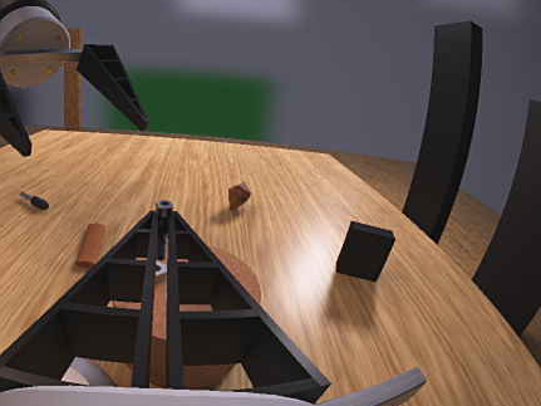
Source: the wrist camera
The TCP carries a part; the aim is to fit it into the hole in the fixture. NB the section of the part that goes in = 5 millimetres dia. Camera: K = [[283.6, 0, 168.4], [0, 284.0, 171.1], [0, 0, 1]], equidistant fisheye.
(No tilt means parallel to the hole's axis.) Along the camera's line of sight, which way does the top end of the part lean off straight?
Toward the camera
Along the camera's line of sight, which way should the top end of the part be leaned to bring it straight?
Away from the camera
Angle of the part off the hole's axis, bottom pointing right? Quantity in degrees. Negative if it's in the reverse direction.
-1.2
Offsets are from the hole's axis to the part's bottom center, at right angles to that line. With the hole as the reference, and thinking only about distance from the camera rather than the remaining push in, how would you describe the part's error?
Closer to the camera than the target
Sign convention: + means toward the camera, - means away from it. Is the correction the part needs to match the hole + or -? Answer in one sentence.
The correction is -.
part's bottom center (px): (160,257)
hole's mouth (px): (155,268)
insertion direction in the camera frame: [-0.05, 0.94, 0.34]
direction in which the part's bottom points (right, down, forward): [-0.07, 0.92, 0.39]
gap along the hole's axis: 10.6 mm
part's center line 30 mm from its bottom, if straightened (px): (163,203)
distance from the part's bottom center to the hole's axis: 5.4 mm
